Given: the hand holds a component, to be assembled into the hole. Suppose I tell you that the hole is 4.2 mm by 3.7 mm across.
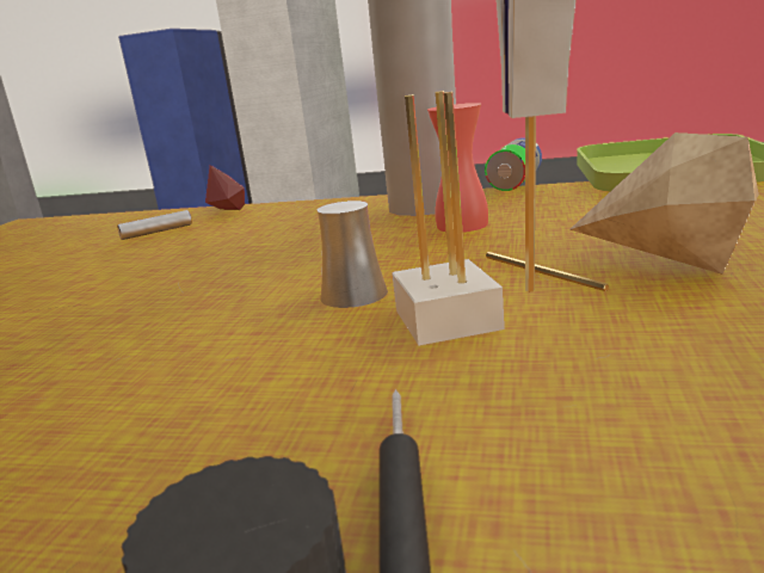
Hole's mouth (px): (433, 286)
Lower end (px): (529, 290)
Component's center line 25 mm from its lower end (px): (530, 228)
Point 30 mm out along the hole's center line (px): (427, 216)
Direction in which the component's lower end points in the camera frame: [0.09, 0.91, 0.41]
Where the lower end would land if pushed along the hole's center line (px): (530, 294)
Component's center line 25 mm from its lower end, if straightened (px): (527, 227)

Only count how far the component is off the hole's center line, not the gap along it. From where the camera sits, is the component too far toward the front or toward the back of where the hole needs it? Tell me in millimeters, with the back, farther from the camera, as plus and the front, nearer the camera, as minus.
-16 mm

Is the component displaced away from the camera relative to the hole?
No

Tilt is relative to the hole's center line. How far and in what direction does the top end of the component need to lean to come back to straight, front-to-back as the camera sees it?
4° away from the camera

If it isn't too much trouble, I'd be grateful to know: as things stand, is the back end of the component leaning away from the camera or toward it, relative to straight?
Toward

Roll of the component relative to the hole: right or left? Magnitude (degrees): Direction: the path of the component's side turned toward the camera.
Unclear from this view: probably between 47 deg left and 10 deg right. A closer look or another angle would help.
